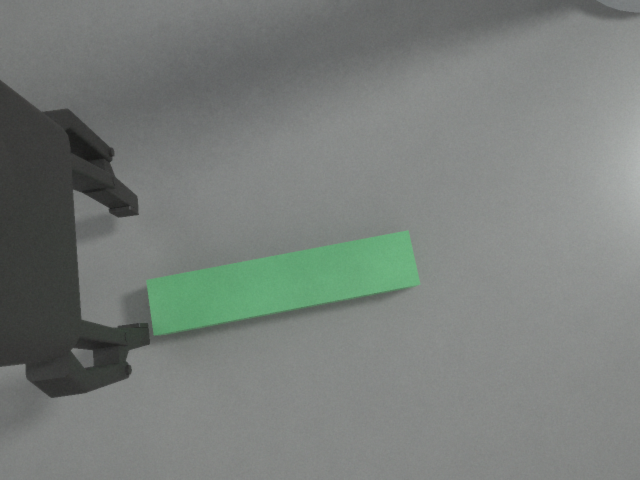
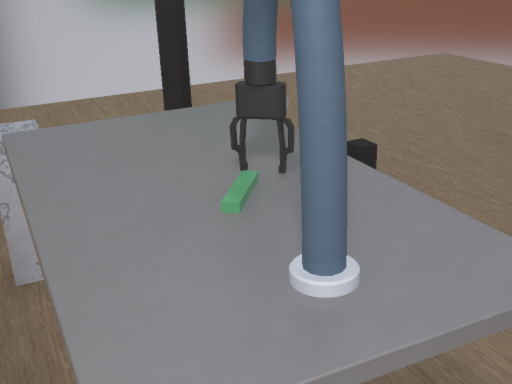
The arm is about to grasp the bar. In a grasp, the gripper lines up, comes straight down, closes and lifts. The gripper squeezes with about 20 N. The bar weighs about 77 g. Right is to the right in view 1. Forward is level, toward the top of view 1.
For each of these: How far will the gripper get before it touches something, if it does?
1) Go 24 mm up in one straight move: All the way
